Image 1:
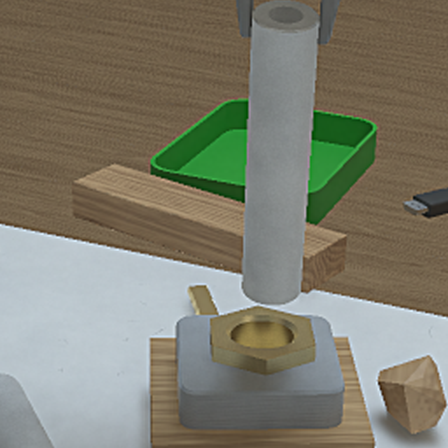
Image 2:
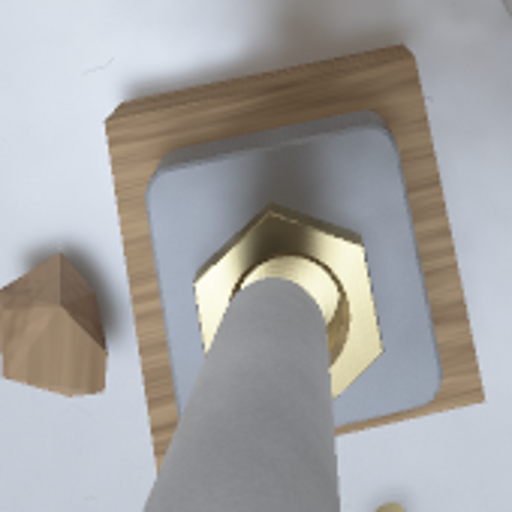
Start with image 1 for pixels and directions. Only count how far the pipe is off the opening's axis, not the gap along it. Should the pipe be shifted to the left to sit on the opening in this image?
Yes
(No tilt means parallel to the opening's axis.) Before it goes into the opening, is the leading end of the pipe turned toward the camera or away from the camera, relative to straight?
away
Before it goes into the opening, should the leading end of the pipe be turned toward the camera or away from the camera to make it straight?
toward
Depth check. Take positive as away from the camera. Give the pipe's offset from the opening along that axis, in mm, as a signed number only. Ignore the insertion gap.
-6
